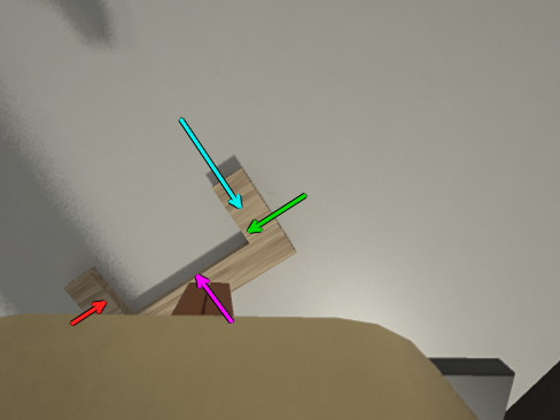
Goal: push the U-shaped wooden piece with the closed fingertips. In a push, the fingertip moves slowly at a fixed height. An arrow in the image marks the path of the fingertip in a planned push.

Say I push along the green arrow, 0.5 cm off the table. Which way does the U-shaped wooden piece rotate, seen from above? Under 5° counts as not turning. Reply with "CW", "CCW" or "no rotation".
no rotation
